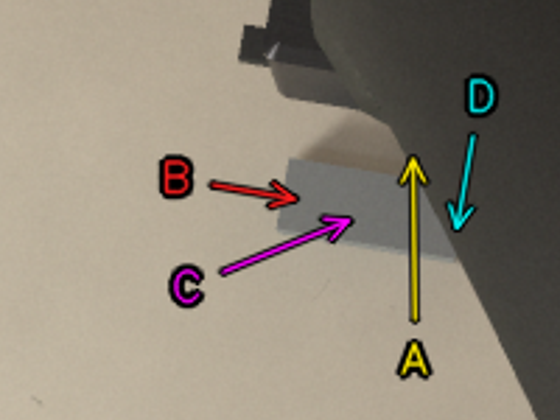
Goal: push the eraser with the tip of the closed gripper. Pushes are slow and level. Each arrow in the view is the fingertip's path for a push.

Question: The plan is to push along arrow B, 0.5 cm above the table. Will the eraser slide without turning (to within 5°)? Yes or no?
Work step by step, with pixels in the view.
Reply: The push goes from (212, 184) to (293, 198).
In the view, it goes mostly right.
The center of mass is at (372, 211).
The push's line passes through the center of mass.
Pushing right, through the center of mass, slides it with almost no turn.
Answer: Yes
